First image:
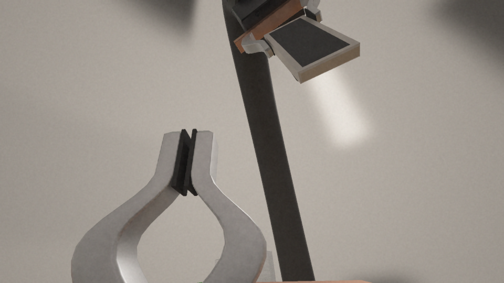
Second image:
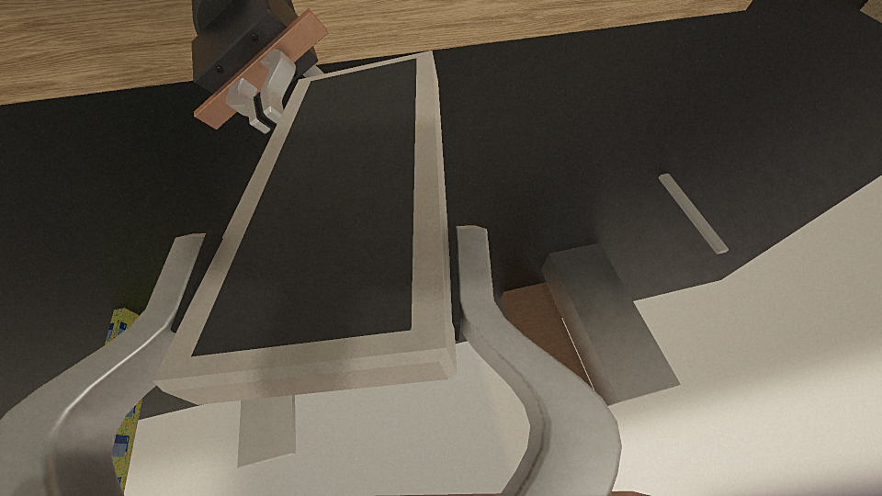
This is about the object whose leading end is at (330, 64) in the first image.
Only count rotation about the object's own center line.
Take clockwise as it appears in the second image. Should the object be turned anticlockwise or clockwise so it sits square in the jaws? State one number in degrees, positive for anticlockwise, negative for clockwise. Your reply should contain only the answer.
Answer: -9
